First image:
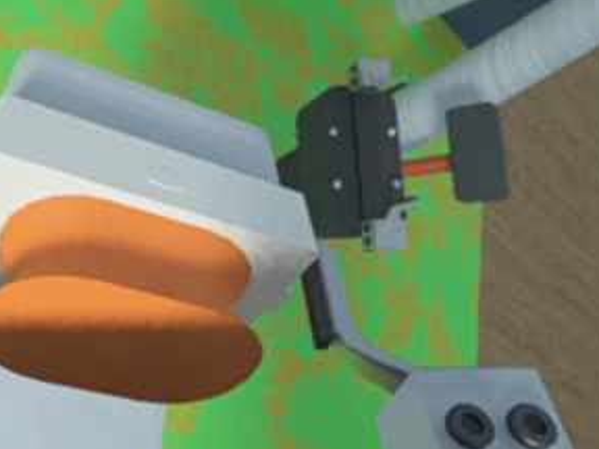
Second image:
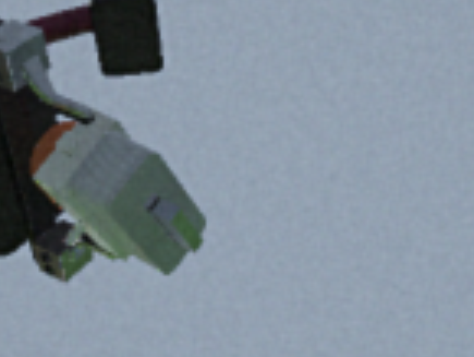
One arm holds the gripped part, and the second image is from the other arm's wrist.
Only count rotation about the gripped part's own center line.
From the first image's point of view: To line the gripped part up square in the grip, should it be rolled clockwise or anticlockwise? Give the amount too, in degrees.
anticlockwise, 23 degrees
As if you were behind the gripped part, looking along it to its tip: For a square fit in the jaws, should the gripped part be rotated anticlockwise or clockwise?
anticlockwise
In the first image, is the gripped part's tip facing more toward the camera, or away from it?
away
